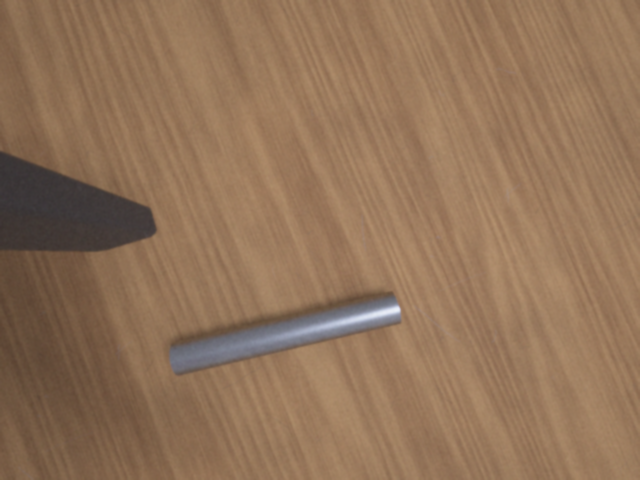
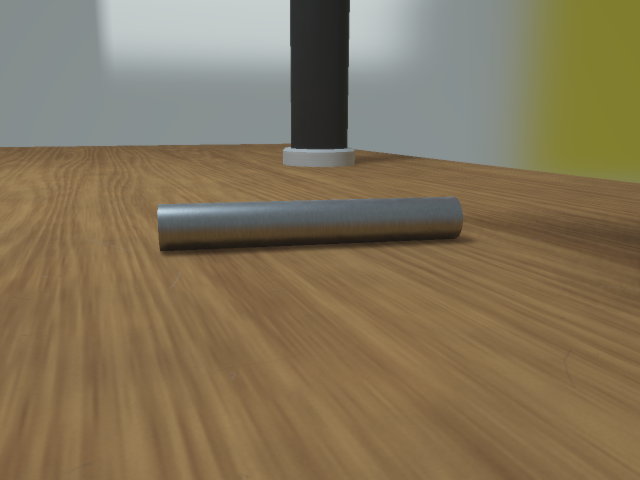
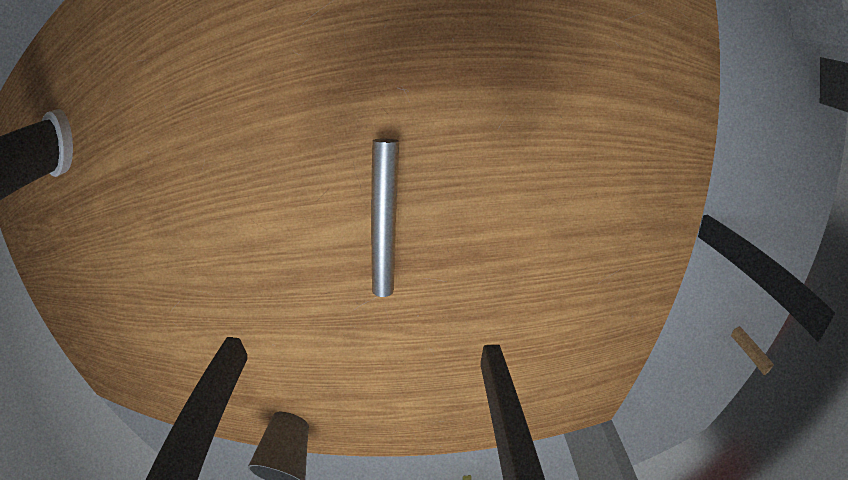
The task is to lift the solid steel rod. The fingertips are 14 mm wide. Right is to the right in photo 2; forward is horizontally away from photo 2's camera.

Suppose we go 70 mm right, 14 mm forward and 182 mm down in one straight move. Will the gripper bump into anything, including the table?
Yes.
